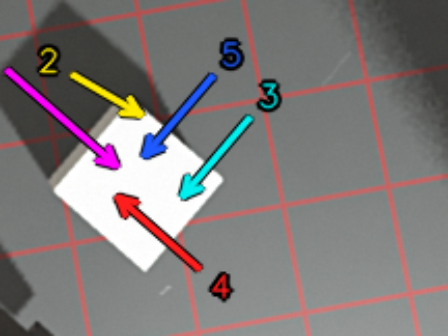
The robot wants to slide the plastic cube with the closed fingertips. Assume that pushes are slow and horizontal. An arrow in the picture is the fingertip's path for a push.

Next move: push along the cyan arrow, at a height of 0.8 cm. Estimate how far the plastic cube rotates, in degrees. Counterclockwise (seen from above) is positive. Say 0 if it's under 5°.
-17
